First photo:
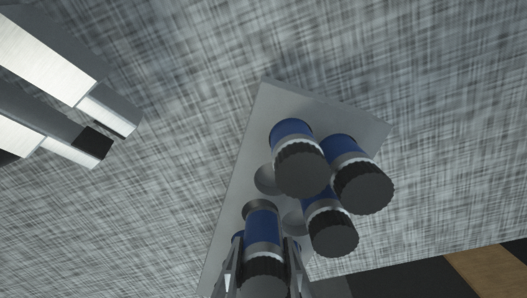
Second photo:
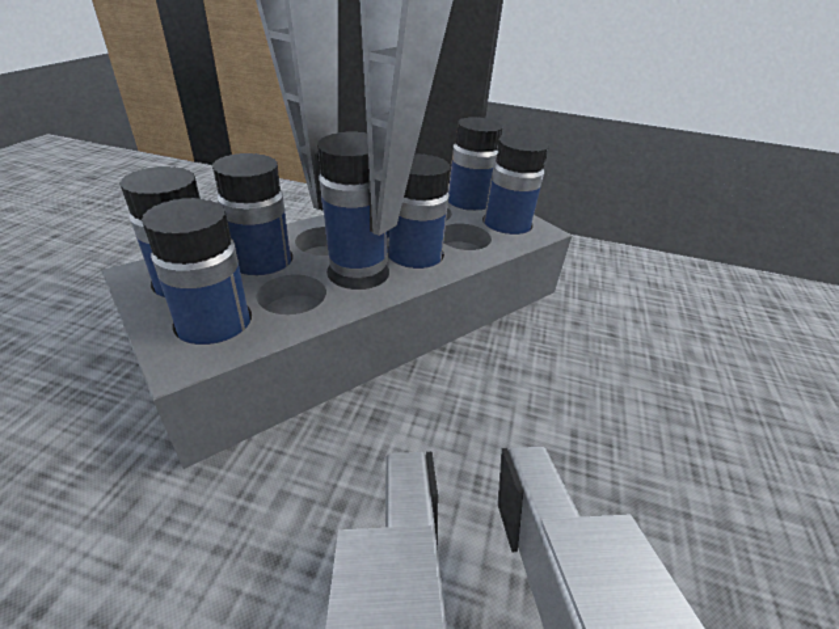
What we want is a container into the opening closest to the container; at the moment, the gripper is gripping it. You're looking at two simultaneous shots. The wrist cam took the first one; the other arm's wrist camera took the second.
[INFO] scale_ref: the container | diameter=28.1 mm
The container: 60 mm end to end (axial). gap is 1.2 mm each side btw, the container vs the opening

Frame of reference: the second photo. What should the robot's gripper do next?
Swing the container's tail end 3 degrees to the right and 2 degrees away from the viewer, pivoting on its leading end. Shift the container 4.1 mm toward the viewer. Then push it straight in.
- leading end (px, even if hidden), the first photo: (263, 218)
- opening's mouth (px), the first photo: (260, 213)
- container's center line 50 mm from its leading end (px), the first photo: (263, 275)
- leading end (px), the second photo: (358, 263)
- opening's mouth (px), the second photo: (358, 271)
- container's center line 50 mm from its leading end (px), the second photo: (351, 166)
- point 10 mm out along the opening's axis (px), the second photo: (358, 253)
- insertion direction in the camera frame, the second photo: [-0.07, 0.78, 0.62]
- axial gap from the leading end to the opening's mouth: 1.7 mm
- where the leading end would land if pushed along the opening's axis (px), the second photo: (358, 266)
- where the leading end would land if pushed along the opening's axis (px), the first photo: (263, 216)

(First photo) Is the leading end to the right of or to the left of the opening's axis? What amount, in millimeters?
right, 2.5 mm

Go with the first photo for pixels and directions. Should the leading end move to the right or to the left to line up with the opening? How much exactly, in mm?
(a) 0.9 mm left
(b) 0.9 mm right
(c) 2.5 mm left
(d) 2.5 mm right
c

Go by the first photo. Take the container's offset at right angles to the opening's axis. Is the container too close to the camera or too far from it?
Too far

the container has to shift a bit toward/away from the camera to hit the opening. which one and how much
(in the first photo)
toward, 3.2 mm
